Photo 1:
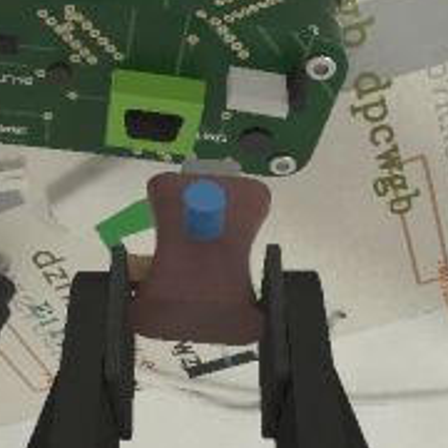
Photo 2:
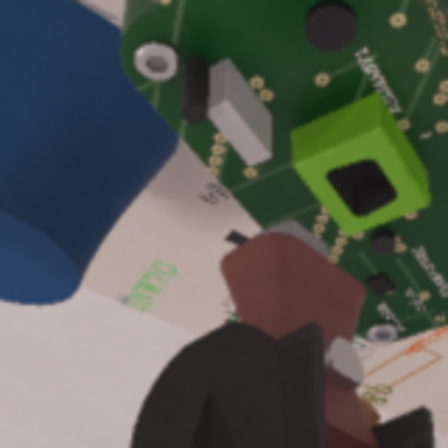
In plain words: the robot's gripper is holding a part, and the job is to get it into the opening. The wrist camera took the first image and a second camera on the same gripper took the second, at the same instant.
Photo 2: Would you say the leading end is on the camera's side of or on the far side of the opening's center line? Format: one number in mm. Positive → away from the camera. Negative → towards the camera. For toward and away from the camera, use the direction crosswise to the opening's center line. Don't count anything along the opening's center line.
-6

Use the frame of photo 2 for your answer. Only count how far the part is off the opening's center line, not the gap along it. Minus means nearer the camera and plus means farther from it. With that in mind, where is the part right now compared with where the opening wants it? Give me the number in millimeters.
-6 mm

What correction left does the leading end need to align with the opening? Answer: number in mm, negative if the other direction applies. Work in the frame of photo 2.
-10

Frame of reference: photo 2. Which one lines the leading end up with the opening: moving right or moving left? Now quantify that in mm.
Right, 10 mm

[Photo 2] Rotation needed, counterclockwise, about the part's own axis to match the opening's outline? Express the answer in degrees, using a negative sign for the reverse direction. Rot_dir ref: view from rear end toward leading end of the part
-10

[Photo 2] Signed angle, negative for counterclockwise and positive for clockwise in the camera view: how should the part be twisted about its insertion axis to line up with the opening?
10°

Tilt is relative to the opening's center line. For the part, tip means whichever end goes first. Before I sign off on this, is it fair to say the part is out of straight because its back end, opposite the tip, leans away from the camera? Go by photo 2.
Yes

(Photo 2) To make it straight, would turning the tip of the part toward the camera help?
No

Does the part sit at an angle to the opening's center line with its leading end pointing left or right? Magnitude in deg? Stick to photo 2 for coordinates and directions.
Left, 2 degrees

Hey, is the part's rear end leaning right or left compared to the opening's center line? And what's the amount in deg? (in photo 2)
Right, 2 degrees
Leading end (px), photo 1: x=211, y=172
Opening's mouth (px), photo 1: x=152, y=126
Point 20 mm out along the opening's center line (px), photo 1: x=144, y=213
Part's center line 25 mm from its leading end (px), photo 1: x=197, y=302
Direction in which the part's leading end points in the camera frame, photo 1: [0.09, -0.85, 0.52]
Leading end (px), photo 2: x=292, y=242
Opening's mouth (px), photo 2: x=363, y=187
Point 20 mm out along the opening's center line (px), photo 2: x=371, y=303
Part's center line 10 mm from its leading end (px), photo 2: x=296, y=310
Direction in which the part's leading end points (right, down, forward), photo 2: [-0.06, -0.90, 0.43]
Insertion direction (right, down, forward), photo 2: [-0.02, -0.88, 0.48]
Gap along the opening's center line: 15 mm
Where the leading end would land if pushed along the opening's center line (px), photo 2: x=290, y=157
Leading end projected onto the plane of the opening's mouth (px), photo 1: x=212, y=110
